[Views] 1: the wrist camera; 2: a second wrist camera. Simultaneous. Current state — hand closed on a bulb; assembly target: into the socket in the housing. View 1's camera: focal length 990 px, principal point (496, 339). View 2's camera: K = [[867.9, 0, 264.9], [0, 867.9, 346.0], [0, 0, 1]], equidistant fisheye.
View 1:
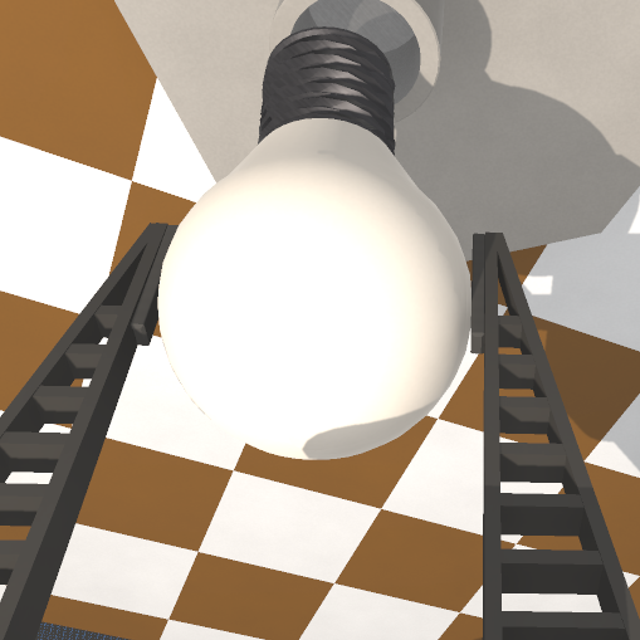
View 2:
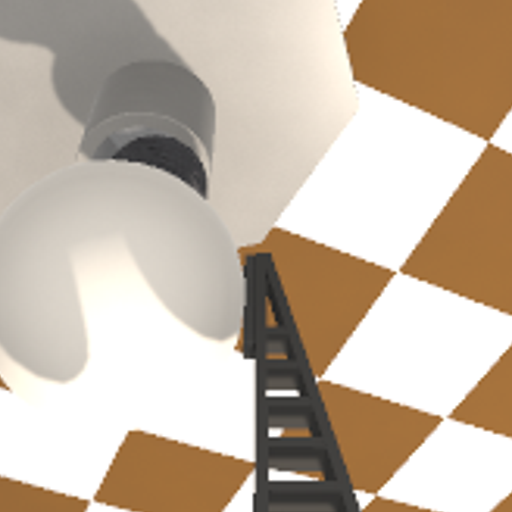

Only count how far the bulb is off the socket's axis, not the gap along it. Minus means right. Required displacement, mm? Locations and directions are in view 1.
-4 mm
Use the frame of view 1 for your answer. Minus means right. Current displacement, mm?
4 mm
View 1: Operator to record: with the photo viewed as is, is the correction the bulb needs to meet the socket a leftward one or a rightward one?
Rightward
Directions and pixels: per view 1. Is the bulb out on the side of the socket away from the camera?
Yes
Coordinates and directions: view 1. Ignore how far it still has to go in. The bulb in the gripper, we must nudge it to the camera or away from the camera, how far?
To the camera, 2 mm.
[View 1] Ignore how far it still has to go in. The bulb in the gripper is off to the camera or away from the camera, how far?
Away from the camera, 2 mm.
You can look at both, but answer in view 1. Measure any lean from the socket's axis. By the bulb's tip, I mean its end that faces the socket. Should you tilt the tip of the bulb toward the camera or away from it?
away
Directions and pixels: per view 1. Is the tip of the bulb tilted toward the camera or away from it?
toward
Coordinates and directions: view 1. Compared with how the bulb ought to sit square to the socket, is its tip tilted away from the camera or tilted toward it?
Toward it
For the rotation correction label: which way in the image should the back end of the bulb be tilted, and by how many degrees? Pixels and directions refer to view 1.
Left, 6°
